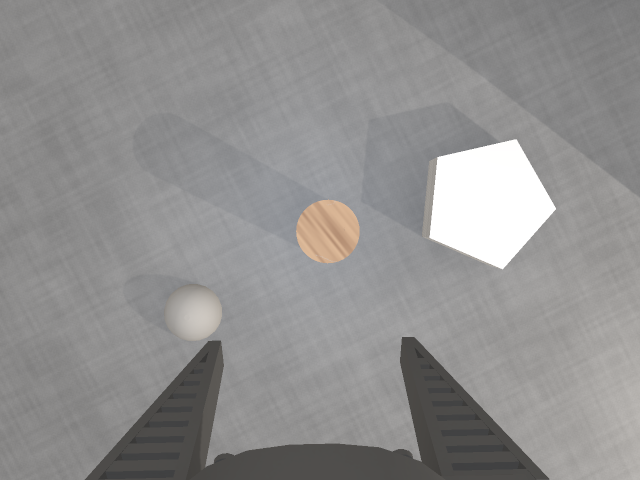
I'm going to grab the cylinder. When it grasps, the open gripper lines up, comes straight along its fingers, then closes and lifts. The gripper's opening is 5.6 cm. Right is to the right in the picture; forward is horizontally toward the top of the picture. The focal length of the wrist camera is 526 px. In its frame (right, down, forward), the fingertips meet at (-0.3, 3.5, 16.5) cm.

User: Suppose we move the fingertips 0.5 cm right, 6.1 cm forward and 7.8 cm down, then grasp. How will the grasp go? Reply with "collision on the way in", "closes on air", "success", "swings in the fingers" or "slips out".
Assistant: closes on air

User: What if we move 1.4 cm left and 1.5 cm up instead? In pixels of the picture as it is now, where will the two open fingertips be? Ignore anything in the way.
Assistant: (164, 367) and (361, 363)
